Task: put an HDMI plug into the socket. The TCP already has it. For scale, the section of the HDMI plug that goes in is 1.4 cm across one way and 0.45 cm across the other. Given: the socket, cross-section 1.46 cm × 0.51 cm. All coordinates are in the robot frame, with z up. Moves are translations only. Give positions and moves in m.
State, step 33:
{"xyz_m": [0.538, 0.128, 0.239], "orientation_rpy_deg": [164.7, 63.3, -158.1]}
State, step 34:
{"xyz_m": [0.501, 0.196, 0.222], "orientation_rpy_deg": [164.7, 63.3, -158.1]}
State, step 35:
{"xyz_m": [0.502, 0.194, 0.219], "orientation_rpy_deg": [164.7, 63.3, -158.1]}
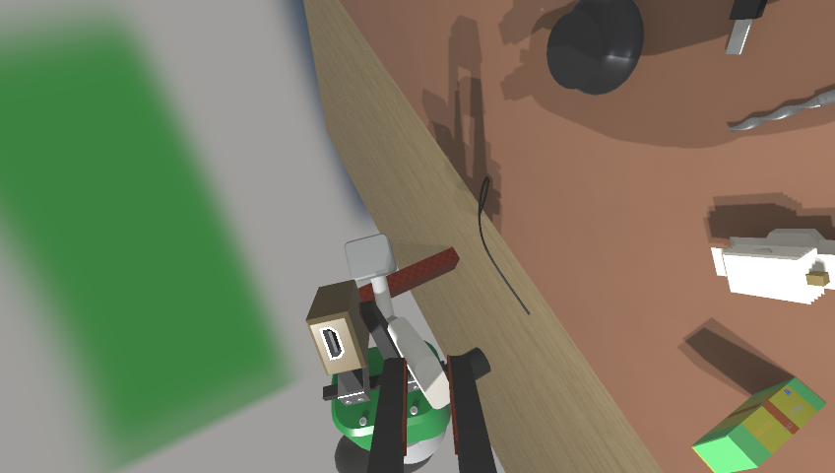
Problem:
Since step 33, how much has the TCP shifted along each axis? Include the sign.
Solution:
[-0.036, 0.066, -0.020]

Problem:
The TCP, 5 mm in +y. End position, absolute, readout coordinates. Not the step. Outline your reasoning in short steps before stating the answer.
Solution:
Now at [0.502, 0.194, 0.219]
Move by [0.000, 0.005, 0.000]
x: 0.502 + 0.000 = 0.502
y: 0.194 + 0.005 = 0.199
z: 0.219 + 0.000 = 0.219
Answer: [0.502, 0.199, 0.219]
